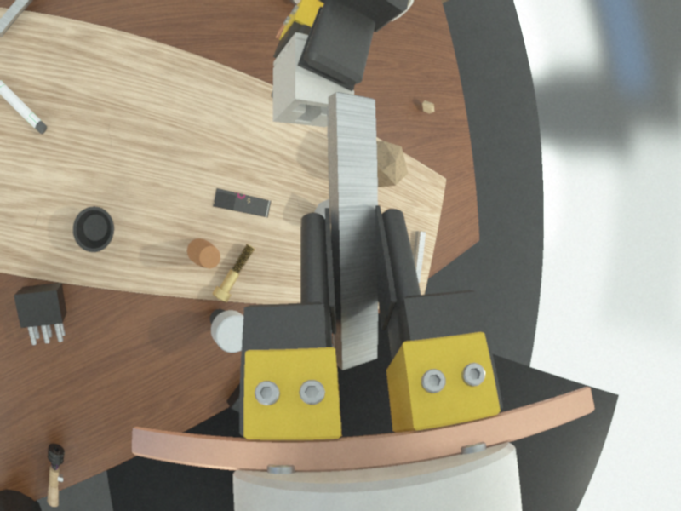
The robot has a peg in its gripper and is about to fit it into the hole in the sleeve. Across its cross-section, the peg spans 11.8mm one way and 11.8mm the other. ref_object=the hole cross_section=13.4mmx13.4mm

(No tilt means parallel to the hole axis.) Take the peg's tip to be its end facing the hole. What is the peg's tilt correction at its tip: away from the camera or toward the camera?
The tip needs 6° away from the camera.
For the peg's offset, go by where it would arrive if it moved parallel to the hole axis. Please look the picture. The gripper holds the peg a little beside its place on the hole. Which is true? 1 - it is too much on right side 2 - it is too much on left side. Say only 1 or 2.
1
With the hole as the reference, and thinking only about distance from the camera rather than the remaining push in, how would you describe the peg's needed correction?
Further from the camera
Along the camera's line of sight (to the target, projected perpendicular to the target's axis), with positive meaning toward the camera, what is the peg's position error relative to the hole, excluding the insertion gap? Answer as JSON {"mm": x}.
{"mm": 14.4}
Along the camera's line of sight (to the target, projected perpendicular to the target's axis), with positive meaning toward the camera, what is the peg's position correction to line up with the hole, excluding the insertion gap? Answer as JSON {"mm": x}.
{"mm": -14.4}
